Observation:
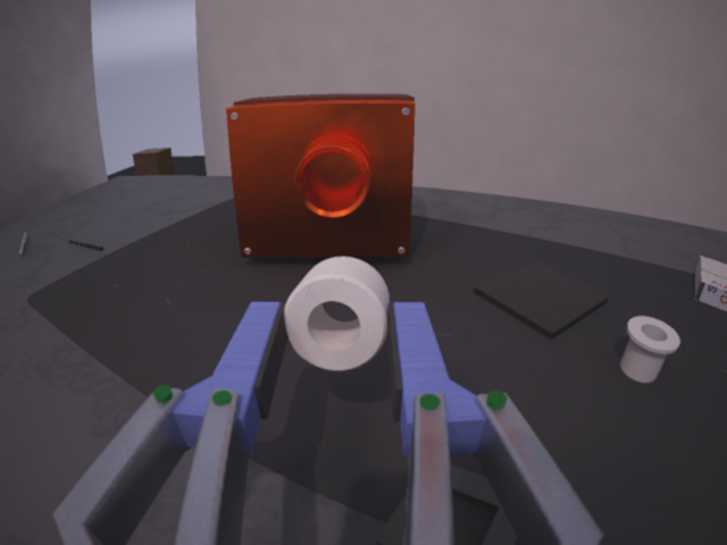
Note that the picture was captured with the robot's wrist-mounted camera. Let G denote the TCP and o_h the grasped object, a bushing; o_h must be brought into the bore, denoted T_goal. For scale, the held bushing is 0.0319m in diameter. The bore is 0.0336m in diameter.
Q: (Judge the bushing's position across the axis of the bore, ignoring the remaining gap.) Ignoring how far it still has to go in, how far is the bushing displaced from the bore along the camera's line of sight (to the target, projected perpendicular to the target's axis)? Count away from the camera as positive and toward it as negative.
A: +17.1 mm
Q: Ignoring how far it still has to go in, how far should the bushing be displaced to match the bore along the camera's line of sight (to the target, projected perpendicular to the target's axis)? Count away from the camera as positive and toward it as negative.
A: -17.1 mm
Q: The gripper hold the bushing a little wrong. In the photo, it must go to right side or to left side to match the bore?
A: Left side
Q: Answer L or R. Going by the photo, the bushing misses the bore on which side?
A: R
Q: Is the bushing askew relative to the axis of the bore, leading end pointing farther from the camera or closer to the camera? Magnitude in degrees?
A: farther, 10.7°
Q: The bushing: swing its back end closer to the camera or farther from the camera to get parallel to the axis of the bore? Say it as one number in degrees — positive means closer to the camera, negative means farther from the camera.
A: -10.7
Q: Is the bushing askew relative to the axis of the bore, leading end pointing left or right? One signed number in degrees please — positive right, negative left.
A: 7.1
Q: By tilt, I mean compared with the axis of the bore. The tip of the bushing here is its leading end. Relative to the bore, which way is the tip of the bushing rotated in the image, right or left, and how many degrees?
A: Right, 7.1 degrees
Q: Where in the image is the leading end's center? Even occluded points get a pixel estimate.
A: (344, 300)
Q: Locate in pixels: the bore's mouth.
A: (332, 183)
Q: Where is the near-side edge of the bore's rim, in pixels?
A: (337, 152)
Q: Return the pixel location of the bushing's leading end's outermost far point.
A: (336, 340)
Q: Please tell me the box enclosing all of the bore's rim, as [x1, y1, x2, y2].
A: [300, 152, 363, 213]
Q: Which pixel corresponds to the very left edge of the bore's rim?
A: (300, 178)
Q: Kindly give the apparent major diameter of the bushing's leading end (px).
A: 90 px
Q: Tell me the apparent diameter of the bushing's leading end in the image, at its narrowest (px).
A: 84 px
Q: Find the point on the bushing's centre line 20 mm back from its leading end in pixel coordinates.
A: (335, 322)
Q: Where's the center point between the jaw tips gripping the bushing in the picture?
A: (336, 319)
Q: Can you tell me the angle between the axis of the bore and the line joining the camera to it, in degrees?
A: 15.5°
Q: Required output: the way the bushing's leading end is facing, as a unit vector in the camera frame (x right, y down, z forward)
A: [0.09, -0.26, 0.96]
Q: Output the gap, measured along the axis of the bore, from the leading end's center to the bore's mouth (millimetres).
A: 87.0 mm
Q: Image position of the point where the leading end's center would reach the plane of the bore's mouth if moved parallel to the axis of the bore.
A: (351, 217)
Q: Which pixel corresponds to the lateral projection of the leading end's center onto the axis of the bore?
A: (312, 251)
